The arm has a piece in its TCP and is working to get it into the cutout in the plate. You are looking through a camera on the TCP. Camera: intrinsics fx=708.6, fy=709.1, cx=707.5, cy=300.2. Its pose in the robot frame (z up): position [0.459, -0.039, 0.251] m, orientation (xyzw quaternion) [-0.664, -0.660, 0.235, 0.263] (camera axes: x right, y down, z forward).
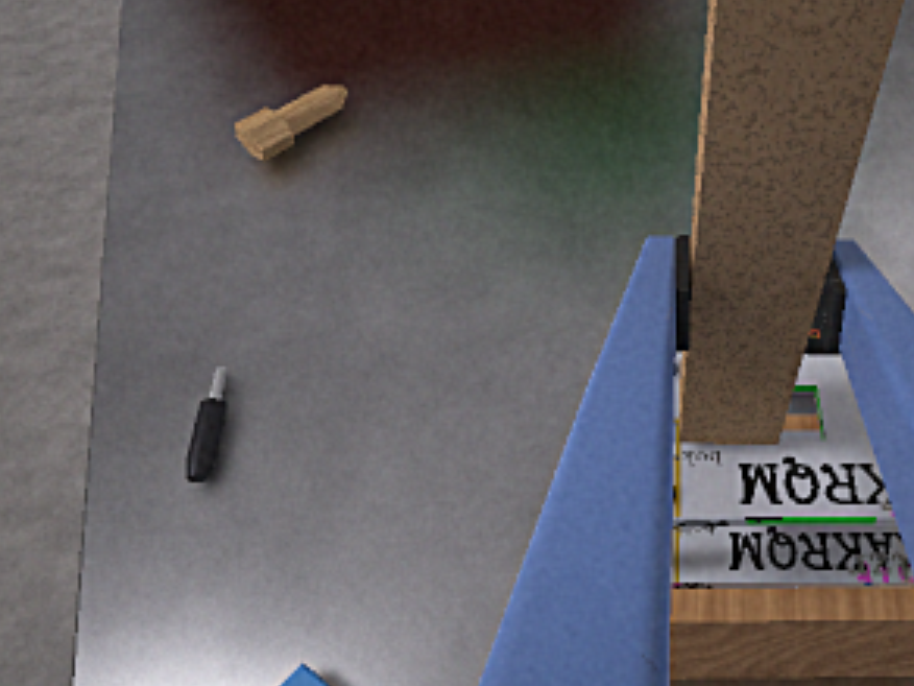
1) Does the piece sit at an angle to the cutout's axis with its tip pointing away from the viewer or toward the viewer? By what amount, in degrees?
toward, 1 degree
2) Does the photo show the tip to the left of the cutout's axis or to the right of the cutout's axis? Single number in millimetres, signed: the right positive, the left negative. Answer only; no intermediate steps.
-11.1
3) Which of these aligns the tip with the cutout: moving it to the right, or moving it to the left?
right
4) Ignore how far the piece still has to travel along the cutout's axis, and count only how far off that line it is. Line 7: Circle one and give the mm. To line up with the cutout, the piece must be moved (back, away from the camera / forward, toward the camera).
Back, away from the camera, 5.3 mm
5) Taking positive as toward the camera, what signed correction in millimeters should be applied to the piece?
-5.3 mm
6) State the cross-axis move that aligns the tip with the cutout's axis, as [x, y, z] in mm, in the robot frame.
[-3.1, 11.9, 0.0]
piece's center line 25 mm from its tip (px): [738, 351]
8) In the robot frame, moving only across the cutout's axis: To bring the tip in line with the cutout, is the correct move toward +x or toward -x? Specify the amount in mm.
-x, 3.1 mm
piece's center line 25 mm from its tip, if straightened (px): [733, 352]
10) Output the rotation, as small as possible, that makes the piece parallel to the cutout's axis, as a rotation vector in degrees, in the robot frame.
[2, 1, 0]
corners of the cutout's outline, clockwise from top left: [725, 384], [817, 384], [825, 440], [728, 440]
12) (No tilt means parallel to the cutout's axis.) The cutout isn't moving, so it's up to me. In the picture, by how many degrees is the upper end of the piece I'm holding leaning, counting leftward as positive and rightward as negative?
-2°
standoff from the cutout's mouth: 3.2 mm
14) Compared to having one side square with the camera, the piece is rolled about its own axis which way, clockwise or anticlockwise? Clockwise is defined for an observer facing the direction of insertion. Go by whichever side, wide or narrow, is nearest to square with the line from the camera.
anticlockwise
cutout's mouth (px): [774, 411]
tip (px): [727, 415]
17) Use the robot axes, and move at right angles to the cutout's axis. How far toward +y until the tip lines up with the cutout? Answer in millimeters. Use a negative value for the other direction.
11.9
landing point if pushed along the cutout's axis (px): [726, 422]
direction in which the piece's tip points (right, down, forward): [-0.07, 0.67, 0.74]
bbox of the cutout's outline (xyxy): [725, 384, 825, 440]
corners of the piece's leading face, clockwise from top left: [679, 386], [772, 389], [777, 445], [678, 443]
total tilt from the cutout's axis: 2 degrees
